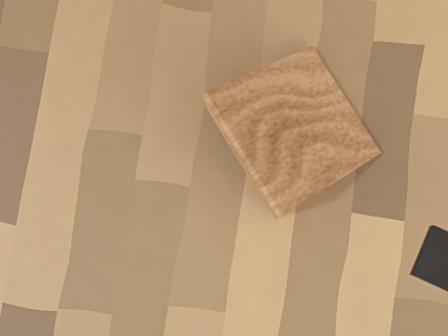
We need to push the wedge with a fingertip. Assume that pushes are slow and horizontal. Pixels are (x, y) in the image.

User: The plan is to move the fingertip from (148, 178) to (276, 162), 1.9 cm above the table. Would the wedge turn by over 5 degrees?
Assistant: Yes.
